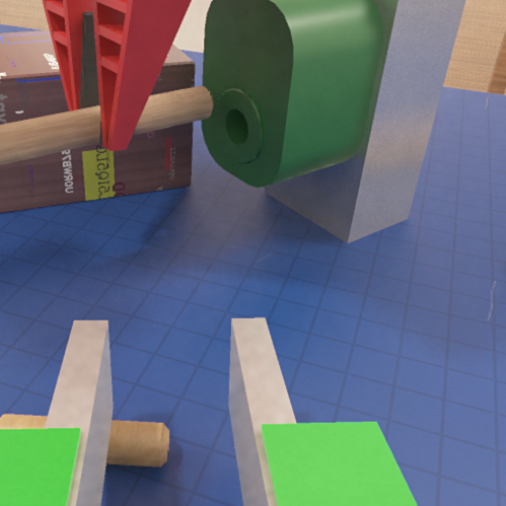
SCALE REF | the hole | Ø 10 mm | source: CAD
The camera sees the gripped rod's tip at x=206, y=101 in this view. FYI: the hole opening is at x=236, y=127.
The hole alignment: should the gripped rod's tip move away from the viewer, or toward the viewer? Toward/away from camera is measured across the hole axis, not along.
toward

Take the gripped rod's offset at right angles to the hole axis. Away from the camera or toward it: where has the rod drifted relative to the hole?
Away from it

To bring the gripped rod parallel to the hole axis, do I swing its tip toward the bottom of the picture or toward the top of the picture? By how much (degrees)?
up, 1°

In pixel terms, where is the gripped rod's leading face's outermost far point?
x=200, y=103

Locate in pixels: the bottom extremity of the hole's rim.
x=240, y=145

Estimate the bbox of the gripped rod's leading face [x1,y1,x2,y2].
[200, 90, 213, 113]

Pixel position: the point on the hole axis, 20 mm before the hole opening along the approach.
x=176, y=142

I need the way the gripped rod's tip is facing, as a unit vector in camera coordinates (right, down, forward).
[0.82, -0.31, 0.48]

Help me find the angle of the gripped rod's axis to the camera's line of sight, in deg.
56°

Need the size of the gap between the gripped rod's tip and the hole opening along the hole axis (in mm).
3.4 mm

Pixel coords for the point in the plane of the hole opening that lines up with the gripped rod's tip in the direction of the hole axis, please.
x=216, y=99
